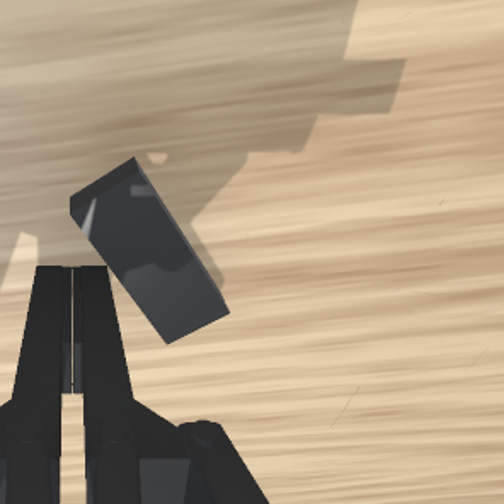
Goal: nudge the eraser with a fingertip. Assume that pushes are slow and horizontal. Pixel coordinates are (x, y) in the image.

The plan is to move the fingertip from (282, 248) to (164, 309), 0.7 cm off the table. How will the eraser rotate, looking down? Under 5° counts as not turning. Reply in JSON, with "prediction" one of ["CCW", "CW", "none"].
{"prediction": "CW"}
